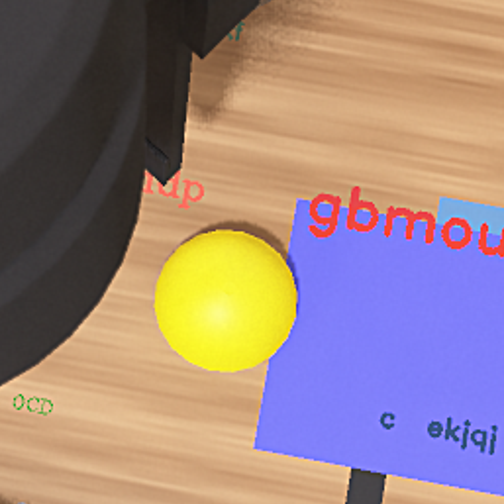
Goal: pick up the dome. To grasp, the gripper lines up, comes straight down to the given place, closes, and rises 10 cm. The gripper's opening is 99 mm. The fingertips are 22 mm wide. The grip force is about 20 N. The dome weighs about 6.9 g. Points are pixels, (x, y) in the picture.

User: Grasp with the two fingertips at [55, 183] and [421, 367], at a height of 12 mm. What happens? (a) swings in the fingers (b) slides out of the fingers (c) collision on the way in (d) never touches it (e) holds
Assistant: b
